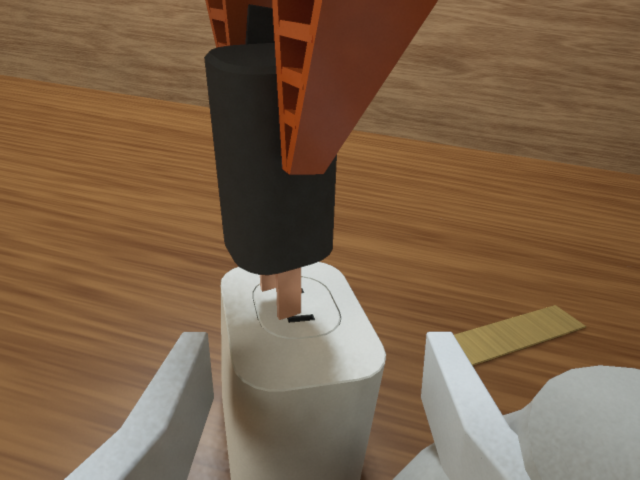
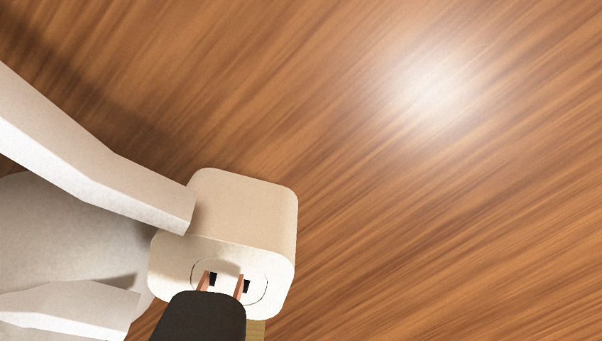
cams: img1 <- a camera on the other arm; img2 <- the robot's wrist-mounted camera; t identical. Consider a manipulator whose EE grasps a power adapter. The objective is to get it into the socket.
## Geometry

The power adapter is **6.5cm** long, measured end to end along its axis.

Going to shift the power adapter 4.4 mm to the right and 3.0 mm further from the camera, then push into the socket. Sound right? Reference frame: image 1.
No. Swing the power adapter's rear end 4 degrees to the right and 4 degrees further from the camera, pivoting on its tip. Twist it 11 degrees clockwise, as seen from its rear end. Then make that move, and guide it straight in.
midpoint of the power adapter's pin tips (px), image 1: [280, 301]
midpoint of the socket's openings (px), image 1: [295, 304]
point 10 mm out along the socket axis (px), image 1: [298, 274]
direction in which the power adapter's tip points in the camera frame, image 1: [-0.02, 0.84, 0.53]
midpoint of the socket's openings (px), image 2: [228, 282]
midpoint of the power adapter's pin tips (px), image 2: [224, 278]
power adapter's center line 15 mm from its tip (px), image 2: [212, 310]
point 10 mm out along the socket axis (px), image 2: [222, 305]
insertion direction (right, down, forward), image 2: [0.02, -0.48, 0.88]
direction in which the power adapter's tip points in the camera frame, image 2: [0.04, -0.39, 0.92]
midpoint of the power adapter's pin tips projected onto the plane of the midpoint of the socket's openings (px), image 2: [226, 272]
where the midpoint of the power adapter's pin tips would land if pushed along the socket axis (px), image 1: [279, 309]
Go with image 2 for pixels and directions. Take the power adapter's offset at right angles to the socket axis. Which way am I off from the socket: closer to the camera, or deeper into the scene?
Closer to the camera.
